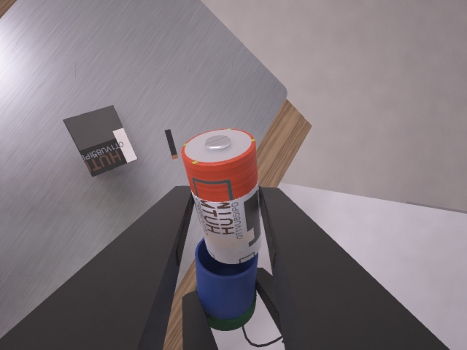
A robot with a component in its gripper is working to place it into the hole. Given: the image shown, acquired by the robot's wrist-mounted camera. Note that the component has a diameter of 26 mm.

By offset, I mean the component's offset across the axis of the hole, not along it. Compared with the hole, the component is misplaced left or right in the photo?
Right

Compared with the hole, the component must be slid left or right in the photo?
Left

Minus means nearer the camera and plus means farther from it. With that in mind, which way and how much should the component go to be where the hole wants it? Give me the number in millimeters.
+1.4 mm

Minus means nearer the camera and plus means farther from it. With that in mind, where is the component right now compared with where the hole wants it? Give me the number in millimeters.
-1.4 mm

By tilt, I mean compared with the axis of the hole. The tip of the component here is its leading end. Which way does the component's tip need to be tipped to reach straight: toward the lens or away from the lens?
Toward the lens, by 6°.

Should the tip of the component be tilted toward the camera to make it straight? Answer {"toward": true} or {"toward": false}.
{"toward": true}

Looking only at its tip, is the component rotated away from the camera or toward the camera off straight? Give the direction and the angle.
Away from the camera, 6°

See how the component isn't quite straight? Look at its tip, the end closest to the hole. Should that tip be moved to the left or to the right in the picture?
Left

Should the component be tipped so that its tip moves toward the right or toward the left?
Its tip should move toward the left.
